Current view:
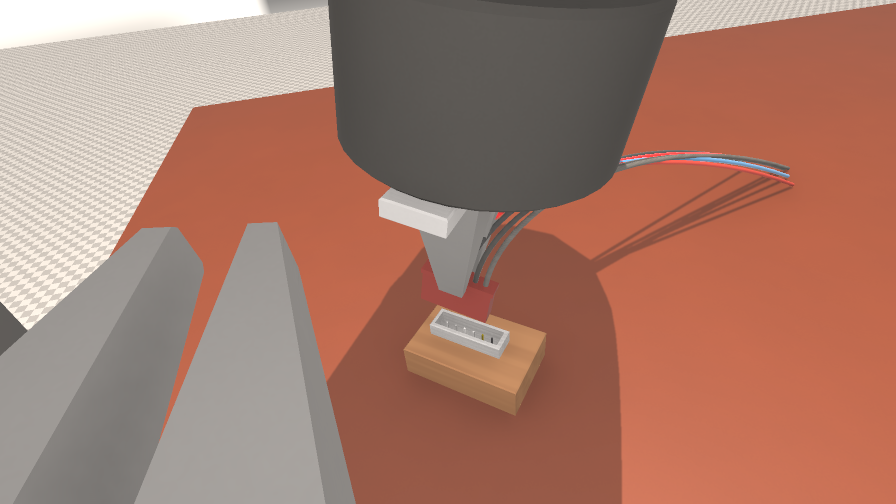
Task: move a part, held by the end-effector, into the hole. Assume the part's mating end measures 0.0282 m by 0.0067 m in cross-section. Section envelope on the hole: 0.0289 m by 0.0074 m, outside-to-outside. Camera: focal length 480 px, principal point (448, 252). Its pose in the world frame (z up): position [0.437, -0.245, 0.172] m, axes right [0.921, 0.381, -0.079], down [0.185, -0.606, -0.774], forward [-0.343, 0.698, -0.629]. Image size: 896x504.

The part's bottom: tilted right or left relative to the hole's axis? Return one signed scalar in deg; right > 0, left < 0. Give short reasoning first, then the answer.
Bottom at (455, 305)
10 mm back along its center line: (458, 288)
If it were straight, that would be at (453, 287)
The difference has a component of 4.2 px right
At about 2.54 px/mm, that's 4.2 / 2.54 = 1.7 mm
Its upper end leans asin(1.7 / 10) = 10° that way, so its bottom points left
=> -10

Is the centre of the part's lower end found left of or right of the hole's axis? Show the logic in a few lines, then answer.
Bottom at (455, 305), hole at (468, 327)
Gap along the axis ≈ 11.7 mm
Pushed straight in, it lands at (457, 324)
Its miss has a component of 11.1 px left
Scale that way ≈ 2.38 px/mm
Offset = 11.1 / 2.38 = 4.7 mm
=> left

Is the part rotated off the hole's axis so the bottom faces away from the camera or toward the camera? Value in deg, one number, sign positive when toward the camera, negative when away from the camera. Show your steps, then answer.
If it were straight, the part would be seen about 45° from end-on
It's seen about 42° from end-on
Its upper end leans 45 - 42 = 3° toward the camera, so its bottom points away from the camera
=> -3

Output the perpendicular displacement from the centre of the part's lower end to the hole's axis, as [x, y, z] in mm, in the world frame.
[5.1, 0.2, 0.0]

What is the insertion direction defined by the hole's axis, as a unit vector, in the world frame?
[0.00, 0.00, -1.00]

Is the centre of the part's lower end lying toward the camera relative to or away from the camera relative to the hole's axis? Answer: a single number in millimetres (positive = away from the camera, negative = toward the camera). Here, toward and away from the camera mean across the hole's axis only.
2.0

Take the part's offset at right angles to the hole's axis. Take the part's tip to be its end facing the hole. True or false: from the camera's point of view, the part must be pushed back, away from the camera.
False

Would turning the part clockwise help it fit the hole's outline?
Yes.

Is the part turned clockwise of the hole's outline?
No.

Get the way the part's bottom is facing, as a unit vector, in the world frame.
[-0.17, -0.02, -0.98]

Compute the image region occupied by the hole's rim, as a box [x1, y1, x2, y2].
[434, 311, 504, 345]

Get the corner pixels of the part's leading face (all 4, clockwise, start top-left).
(427, 288), (490, 312), (485, 323), (420, 298)

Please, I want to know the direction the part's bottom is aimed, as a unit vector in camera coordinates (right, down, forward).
[-0.09, 0.74, 0.66]

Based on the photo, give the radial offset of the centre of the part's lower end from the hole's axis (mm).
5.1 mm
